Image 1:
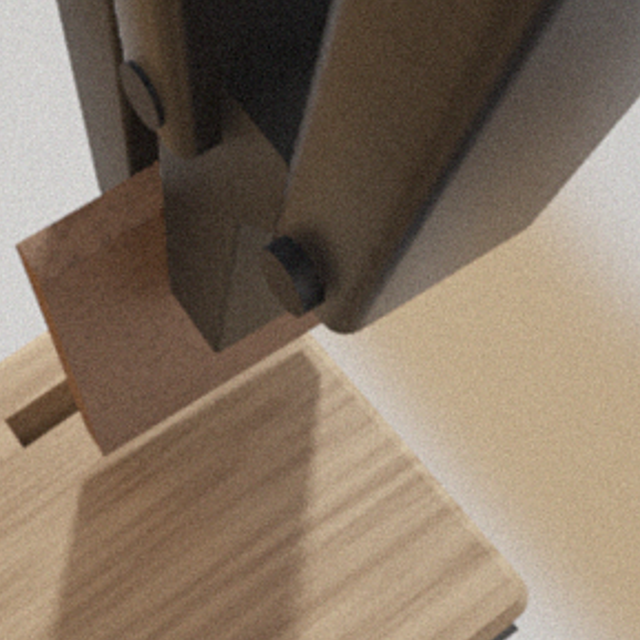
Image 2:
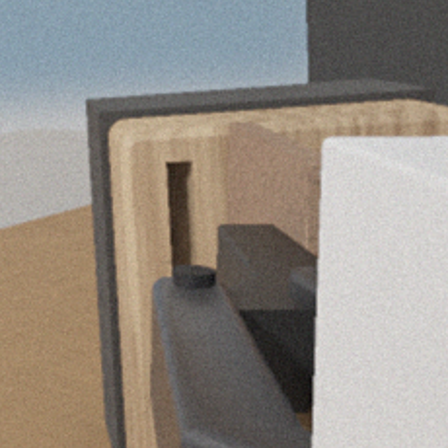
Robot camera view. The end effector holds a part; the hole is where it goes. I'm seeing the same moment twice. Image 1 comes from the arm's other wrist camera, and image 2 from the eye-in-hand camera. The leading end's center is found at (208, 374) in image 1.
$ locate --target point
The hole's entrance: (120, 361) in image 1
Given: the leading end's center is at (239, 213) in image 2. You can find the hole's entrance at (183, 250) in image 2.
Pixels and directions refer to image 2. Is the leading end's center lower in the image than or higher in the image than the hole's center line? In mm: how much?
Higher, 8.0 mm

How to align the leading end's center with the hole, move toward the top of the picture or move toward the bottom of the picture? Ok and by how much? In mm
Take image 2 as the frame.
Down, 8.0 mm

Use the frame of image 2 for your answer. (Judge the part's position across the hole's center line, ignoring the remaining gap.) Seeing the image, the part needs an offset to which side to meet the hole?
The left

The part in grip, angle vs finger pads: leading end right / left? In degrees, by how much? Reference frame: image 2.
Right, 1°

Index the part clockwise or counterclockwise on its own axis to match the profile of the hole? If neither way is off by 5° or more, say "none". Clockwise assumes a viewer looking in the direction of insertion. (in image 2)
none
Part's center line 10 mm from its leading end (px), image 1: (206, 344)
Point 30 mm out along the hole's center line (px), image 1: (97, 259)
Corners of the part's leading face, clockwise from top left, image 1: (86, 429), (307, 294), (327, 320), (104, 458)
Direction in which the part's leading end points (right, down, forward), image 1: [0.10, 0.38, 0.92]
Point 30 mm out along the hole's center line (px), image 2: (217, 295)
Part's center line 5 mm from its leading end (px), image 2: (245, 219)
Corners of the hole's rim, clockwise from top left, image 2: (165, 162), (192, 160), (200, 337), (174, 338)
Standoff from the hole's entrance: 4.1 mm
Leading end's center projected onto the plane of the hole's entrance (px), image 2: (233, 209)
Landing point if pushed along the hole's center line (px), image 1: (208, 386)
